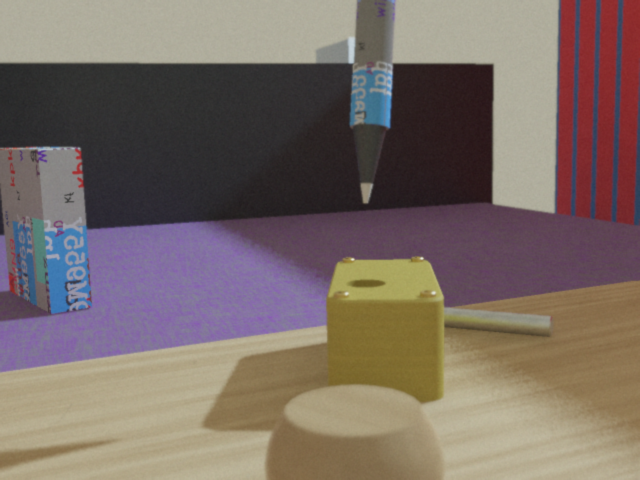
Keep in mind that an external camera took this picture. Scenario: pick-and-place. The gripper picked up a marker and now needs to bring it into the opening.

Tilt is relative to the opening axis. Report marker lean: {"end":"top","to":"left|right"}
{"end":"top","to":"right"}
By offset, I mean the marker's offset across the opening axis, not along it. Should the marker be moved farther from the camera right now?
Yes
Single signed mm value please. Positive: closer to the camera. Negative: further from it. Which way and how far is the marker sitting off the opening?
11
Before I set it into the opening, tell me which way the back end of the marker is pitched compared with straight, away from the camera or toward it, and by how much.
Away from the camera by 11°
